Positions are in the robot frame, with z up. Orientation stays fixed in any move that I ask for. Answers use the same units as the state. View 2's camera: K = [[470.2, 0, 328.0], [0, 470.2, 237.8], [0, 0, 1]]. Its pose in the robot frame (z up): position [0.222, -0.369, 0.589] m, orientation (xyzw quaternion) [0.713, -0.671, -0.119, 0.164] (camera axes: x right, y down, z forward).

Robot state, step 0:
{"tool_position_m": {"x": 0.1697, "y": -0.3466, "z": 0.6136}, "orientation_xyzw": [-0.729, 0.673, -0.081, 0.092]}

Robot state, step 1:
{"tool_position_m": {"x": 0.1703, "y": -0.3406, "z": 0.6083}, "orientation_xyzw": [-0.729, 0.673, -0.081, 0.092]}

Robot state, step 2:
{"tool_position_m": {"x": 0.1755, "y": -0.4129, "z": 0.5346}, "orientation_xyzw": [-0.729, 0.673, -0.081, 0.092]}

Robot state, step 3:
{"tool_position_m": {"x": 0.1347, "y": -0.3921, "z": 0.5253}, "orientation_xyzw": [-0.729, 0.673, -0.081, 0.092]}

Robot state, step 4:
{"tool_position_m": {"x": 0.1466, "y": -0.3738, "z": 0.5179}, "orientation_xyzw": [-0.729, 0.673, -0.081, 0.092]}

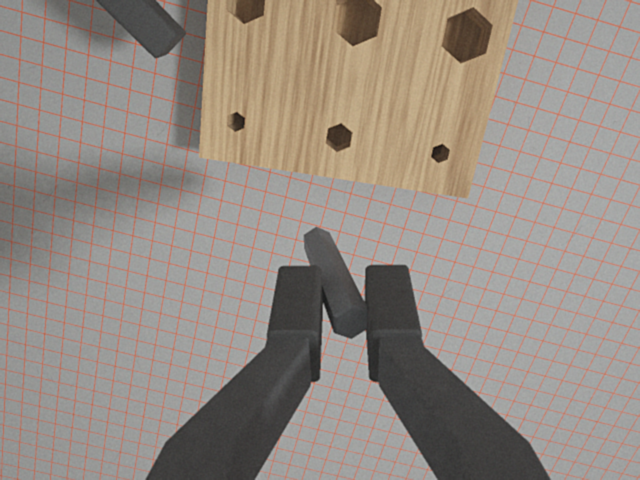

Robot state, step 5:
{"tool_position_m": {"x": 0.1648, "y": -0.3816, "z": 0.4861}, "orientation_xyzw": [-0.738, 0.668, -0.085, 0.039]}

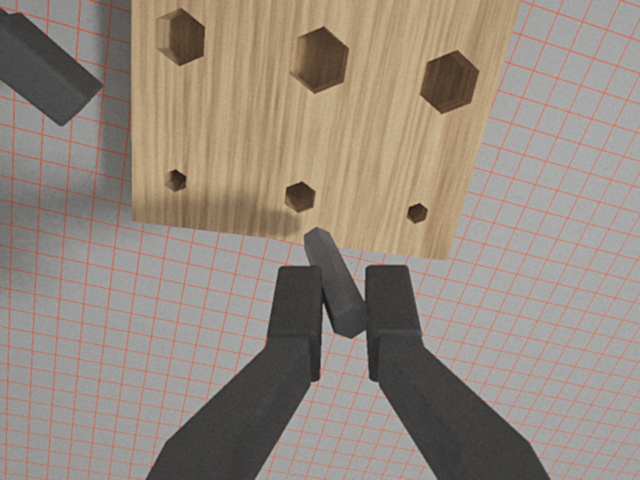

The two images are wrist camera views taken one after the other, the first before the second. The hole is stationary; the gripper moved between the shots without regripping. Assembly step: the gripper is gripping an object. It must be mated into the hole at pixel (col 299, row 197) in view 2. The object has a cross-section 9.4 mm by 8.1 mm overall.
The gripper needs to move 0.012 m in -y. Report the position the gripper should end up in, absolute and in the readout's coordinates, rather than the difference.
{"x": 0.1648, "y": -0.3936, "z": 0.4861}

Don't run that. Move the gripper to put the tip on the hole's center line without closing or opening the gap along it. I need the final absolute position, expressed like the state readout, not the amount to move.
{"x": 0.1747, "y": -0.3759, "z": 0.4861}

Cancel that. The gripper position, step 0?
{"x": 0.1697, "y": -0.3466, "z": 0.6136}
